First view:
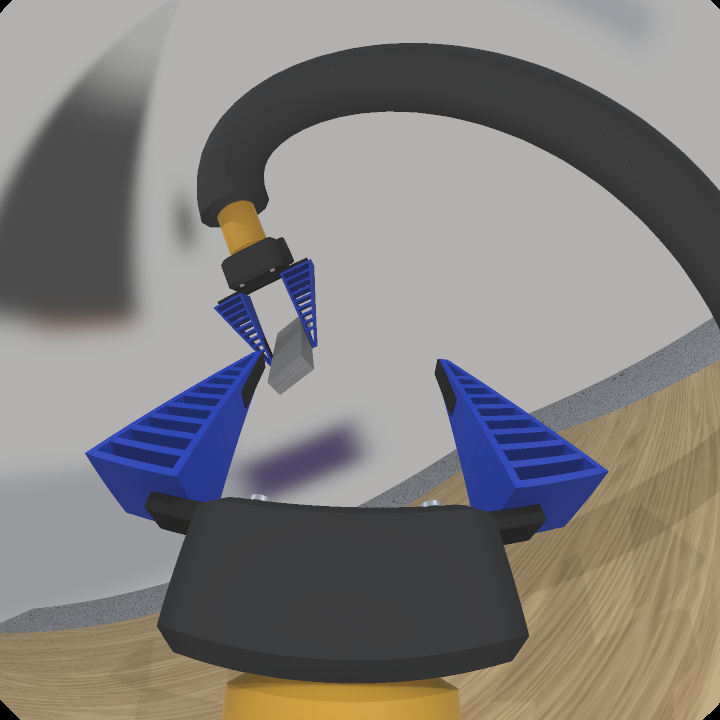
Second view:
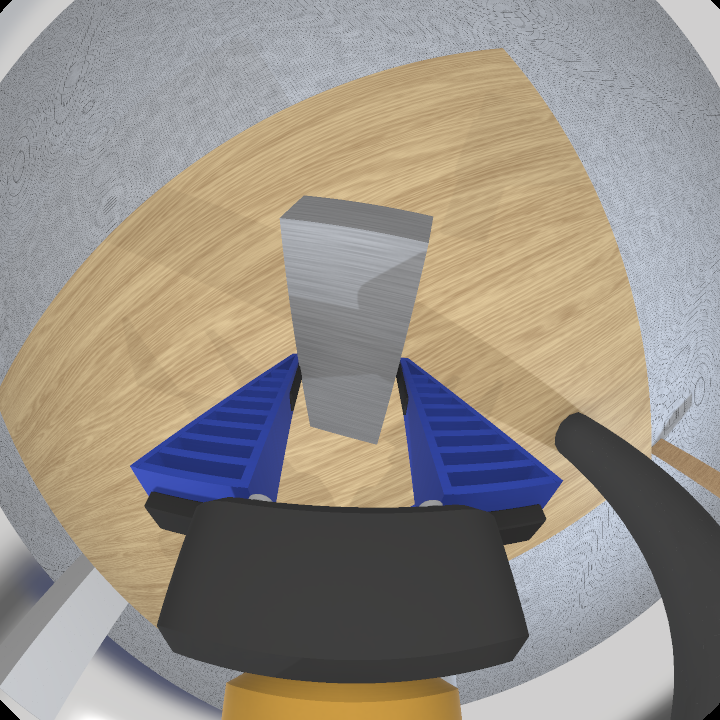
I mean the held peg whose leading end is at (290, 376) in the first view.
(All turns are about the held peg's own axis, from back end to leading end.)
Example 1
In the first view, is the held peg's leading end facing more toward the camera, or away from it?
Toward

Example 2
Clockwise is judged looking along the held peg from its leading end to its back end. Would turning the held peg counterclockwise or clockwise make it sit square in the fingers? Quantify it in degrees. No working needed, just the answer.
Clockwise, 14 deg
